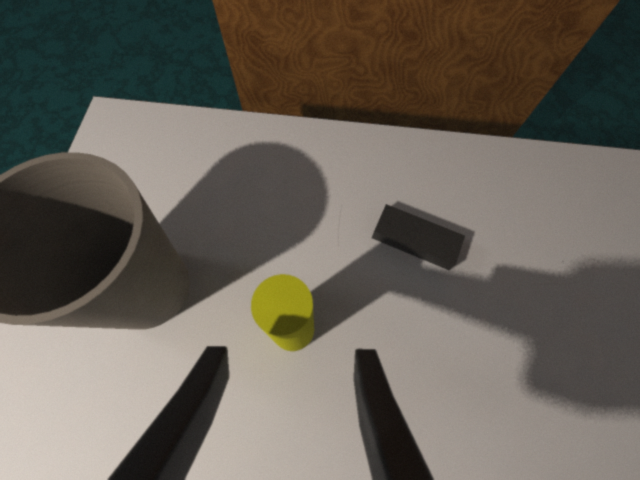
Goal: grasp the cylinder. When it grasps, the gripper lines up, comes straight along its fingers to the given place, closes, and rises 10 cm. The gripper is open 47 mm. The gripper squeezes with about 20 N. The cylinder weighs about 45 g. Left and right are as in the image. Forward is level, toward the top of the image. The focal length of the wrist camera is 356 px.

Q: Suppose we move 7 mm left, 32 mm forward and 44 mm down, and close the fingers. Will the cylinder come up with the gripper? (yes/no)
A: yes
